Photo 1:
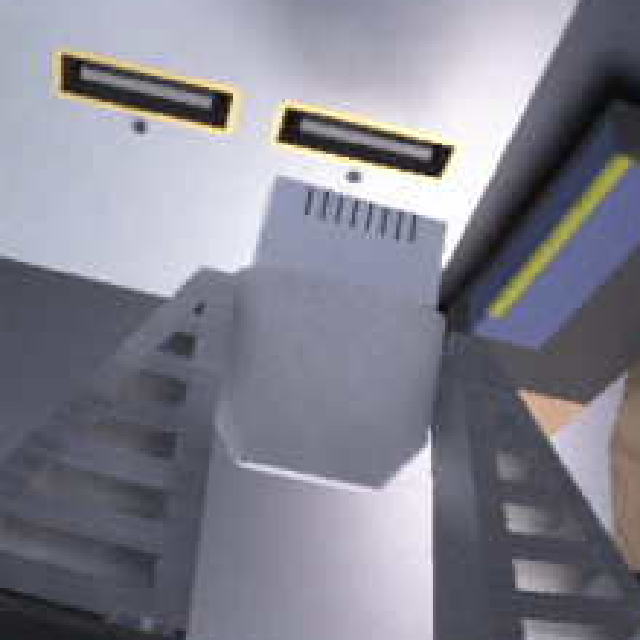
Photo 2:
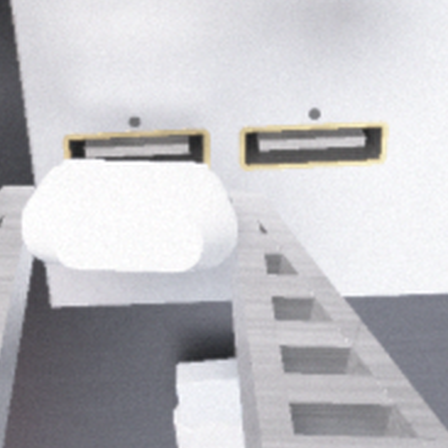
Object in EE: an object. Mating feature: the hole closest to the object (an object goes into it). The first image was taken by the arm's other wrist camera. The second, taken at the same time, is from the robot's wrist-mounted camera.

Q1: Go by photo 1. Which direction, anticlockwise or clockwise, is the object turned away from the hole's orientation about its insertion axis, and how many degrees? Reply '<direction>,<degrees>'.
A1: clockwise,4
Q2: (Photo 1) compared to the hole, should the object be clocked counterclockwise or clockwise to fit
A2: counterclockwise
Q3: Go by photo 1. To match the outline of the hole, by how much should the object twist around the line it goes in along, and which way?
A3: Anticlockwise, 4°.
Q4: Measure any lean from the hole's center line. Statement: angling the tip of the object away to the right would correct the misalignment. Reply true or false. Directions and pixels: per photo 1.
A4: false
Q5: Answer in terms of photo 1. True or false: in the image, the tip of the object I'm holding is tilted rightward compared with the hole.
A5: True
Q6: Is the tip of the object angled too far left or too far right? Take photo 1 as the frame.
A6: Too far right
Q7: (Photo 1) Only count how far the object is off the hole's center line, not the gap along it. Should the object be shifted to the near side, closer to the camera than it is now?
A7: Yes
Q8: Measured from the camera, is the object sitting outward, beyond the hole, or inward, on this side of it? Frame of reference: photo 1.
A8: Outward
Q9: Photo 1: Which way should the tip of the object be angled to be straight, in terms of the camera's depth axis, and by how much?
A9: Away from the camera, 20°
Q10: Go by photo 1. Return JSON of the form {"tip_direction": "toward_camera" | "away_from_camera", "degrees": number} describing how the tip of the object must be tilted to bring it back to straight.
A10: {"tip_direction": "away_from_camera", "degrees": 20}
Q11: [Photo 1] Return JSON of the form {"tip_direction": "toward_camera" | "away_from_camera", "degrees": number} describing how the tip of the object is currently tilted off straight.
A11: {"tip_direction": "toward_camera", "degrees": 20}
